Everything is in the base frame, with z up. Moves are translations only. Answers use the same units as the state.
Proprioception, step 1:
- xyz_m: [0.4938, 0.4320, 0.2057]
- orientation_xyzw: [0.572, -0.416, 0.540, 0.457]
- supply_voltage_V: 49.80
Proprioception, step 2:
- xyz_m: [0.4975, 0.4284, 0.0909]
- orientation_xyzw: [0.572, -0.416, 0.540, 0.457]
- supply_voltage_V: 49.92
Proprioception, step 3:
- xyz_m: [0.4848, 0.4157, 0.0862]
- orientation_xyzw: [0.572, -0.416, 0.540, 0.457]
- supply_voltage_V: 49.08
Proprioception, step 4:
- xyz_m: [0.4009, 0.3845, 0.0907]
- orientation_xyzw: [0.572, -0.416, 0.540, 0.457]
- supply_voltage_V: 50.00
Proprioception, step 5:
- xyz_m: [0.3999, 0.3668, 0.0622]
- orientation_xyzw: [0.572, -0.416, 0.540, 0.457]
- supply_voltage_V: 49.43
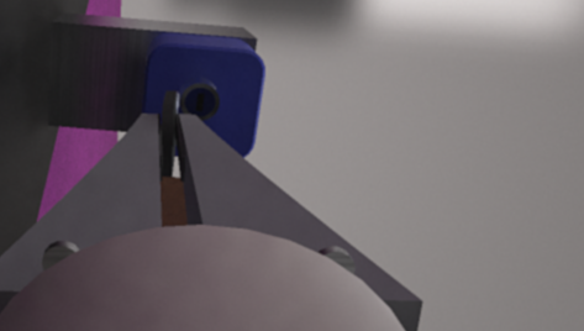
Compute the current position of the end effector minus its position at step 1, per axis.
[-0.0939, -0.0652, -0.1435]
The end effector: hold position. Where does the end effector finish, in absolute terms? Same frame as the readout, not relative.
[0.3999, 0.3668, 0.0622]
